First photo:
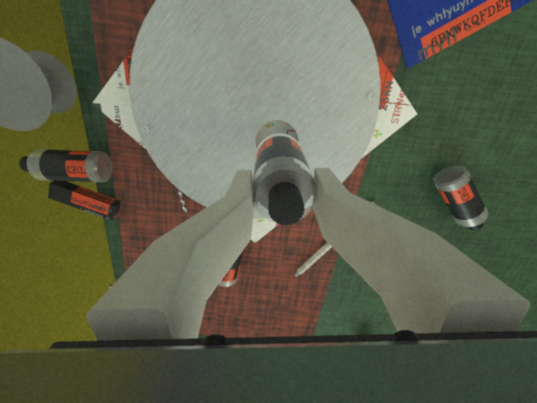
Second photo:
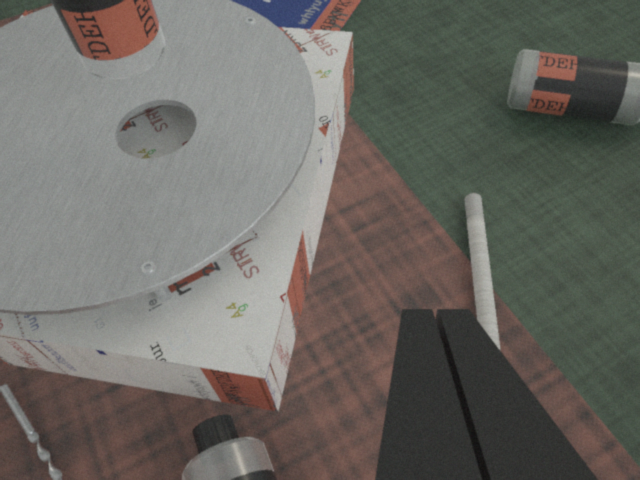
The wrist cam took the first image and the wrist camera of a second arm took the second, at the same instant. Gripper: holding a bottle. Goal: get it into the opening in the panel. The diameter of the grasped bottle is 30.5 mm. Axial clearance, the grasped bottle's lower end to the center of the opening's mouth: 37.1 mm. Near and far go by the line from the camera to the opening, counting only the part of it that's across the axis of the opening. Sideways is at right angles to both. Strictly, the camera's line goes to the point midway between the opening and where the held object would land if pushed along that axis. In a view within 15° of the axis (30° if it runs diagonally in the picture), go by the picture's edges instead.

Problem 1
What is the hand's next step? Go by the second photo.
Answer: It's lined up and straight, so guide it straight in.
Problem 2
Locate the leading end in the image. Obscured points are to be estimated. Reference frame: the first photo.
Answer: (279, 155)
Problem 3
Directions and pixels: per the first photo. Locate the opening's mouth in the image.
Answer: (276, 142)
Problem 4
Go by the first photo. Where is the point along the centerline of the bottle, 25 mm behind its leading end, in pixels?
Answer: (280, 167)
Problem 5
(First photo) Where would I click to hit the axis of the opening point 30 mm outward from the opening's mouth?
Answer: (278, 152)
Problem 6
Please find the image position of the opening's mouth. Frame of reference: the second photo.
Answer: (156, 127)
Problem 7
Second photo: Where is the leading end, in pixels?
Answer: (125, 54)
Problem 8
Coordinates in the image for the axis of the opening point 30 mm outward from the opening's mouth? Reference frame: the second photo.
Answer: (132, 70)
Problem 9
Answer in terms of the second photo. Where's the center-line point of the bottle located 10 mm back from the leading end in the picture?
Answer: (115, 31)
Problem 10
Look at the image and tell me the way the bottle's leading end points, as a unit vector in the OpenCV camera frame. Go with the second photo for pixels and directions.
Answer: [0.07, 0.56, 0.83]
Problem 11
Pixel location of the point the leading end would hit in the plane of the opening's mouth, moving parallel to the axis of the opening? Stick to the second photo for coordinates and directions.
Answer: (156, 127)
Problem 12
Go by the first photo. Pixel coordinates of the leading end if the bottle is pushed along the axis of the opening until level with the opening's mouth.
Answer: (277, 141)
